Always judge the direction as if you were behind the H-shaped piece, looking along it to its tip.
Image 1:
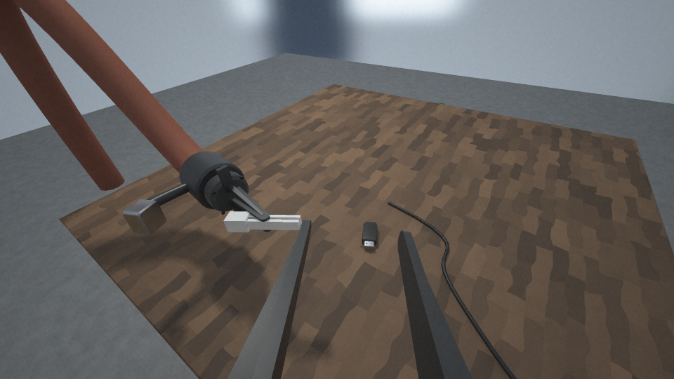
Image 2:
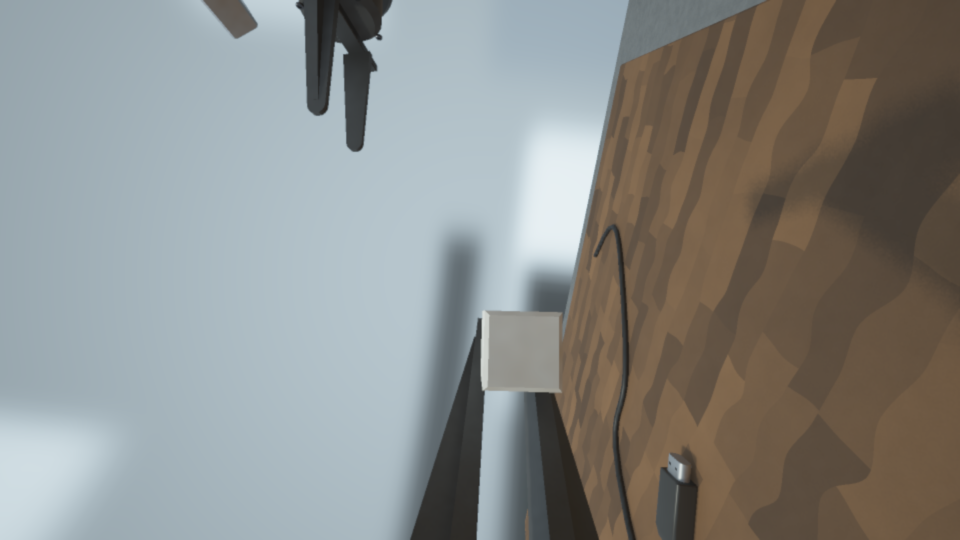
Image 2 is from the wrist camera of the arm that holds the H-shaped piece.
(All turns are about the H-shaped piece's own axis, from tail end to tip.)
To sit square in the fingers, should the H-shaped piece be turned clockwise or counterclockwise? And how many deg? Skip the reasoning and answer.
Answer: clockwise, 5°
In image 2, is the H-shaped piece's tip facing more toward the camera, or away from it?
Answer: away
